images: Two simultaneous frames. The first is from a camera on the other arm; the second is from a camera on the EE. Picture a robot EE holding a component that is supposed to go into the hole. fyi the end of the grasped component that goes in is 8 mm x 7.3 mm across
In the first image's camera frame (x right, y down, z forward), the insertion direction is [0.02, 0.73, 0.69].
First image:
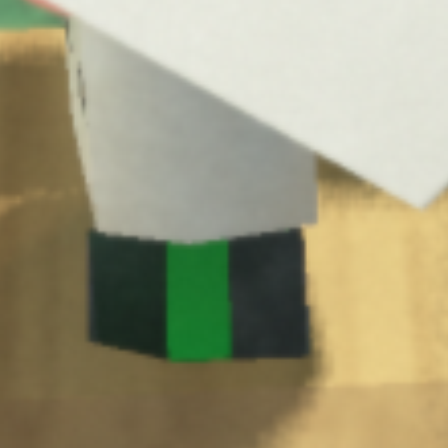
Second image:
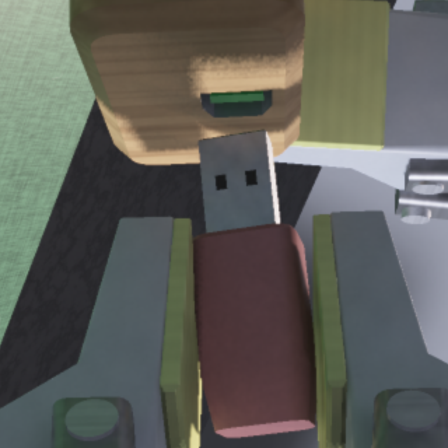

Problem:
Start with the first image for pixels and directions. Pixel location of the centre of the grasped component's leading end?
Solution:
[190, 166]
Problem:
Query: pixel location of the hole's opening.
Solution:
[197, 280]
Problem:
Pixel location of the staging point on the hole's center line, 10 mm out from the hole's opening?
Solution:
[183, 56]
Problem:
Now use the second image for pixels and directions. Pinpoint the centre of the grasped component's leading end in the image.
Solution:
[237, 144]
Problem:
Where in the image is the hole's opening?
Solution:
[237, 104]
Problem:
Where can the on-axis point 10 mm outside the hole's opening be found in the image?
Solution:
[240, 183]
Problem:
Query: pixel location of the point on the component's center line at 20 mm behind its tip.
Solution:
[253, 307]
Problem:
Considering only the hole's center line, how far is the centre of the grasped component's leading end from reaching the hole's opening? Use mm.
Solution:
5 mm
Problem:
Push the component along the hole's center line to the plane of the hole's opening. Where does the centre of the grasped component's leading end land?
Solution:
[235, 104]
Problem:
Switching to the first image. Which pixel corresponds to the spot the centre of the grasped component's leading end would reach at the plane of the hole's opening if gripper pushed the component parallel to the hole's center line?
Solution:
[197, 276]
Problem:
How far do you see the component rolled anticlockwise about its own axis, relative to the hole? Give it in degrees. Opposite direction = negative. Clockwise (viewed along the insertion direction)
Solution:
+9
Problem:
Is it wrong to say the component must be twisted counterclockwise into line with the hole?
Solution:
Yes
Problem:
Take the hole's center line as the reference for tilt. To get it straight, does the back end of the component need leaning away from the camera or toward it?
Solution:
Away from the camera
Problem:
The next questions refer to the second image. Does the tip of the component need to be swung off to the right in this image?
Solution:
Yes.
